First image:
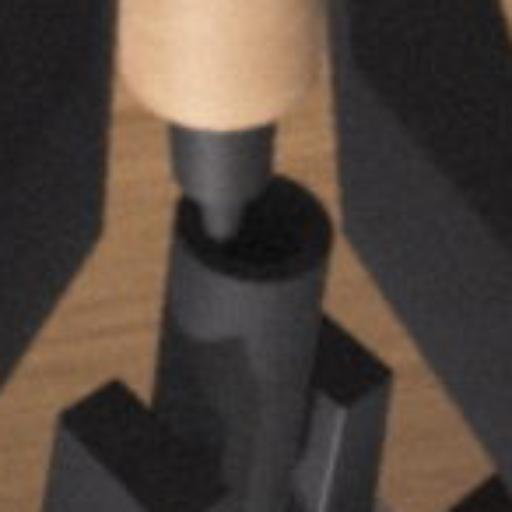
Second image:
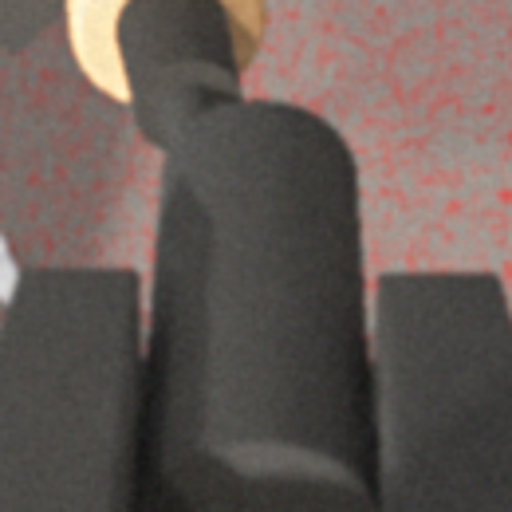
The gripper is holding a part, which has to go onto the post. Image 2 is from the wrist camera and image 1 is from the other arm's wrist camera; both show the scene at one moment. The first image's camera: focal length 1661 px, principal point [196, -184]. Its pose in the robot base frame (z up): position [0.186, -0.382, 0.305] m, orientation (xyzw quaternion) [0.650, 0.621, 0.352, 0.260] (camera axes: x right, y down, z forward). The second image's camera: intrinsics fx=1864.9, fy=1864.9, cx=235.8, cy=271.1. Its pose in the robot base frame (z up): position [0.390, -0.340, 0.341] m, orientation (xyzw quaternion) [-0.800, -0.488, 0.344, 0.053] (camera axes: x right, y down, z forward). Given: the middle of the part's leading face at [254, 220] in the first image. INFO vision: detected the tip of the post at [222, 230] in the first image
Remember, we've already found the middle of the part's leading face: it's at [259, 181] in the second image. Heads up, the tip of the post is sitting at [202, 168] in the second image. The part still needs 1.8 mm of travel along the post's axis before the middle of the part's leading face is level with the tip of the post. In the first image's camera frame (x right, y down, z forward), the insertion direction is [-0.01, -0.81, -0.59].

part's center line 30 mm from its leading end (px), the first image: [216, 471]
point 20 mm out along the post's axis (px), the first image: [222, 384]
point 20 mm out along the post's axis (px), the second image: [244, 361]
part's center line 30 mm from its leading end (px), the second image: [256, 497]
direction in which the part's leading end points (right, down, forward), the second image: [0.02, -0.61, 0.79]
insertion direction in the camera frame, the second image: [-0.14, -0.61, 0.78]
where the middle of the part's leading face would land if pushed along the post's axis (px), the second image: [255, 165]
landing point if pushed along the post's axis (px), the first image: [254, 205]
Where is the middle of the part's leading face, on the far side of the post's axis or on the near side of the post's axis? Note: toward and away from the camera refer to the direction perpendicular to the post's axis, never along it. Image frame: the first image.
far side
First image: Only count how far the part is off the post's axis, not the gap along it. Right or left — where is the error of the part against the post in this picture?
Right
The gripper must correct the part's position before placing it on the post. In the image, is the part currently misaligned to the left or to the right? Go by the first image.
To the right
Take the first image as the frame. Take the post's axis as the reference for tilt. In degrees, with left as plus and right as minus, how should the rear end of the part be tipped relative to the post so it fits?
-6°
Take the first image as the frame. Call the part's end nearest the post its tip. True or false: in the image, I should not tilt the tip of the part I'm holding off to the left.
False
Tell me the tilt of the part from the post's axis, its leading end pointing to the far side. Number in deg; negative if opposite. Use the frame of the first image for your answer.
7
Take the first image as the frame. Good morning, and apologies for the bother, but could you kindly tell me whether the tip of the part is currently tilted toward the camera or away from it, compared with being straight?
Away
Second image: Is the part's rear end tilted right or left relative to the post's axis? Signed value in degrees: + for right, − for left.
-9
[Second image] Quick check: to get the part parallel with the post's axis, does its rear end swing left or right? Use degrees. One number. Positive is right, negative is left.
9
